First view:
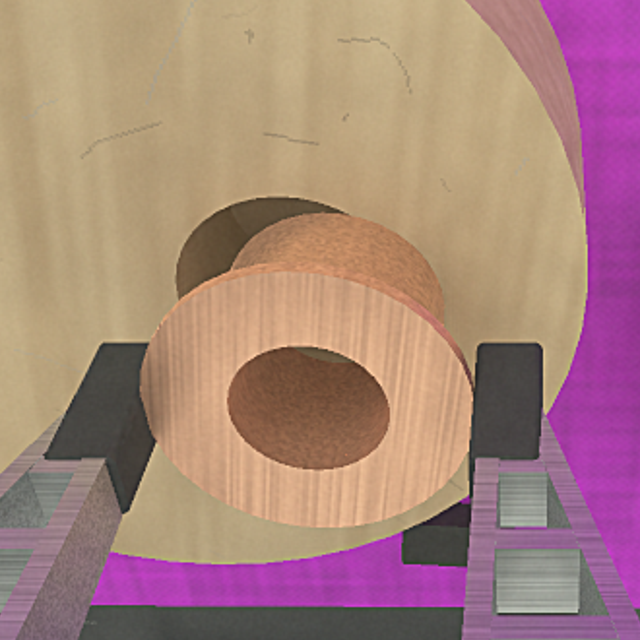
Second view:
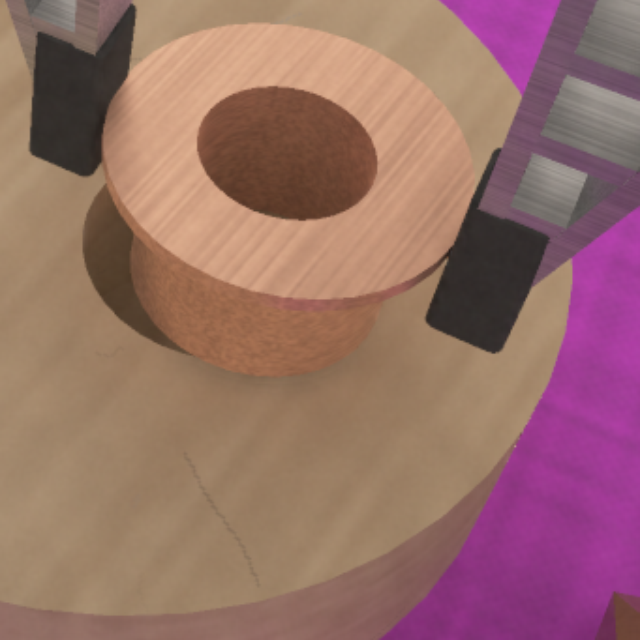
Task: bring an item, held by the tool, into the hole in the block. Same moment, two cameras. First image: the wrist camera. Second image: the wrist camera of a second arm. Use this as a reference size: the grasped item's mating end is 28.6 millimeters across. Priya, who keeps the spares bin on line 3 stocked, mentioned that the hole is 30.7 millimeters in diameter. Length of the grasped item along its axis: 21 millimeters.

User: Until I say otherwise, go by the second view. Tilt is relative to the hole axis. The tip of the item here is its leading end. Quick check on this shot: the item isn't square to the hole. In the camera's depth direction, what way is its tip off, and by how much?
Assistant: Toward the camera, 2°

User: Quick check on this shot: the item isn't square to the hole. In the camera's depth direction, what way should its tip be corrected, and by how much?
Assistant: Away from the camera, 2°

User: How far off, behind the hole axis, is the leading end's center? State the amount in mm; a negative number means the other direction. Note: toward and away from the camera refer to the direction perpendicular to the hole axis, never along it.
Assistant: -2.4

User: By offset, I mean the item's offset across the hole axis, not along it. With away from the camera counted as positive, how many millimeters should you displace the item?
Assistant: 2.4 mm
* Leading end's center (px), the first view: (336, 306)
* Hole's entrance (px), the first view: (293, 296)
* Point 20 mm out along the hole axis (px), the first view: (263, 397)
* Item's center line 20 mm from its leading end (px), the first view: (310, 404)
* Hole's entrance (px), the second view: (213, 247)
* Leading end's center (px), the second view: (255, 271)
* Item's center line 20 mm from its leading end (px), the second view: (284, 157)
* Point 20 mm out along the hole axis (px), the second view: (236, 137)
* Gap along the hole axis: 0.6 mm
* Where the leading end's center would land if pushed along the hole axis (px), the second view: (254, 274)
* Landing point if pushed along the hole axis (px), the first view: (337, 303)
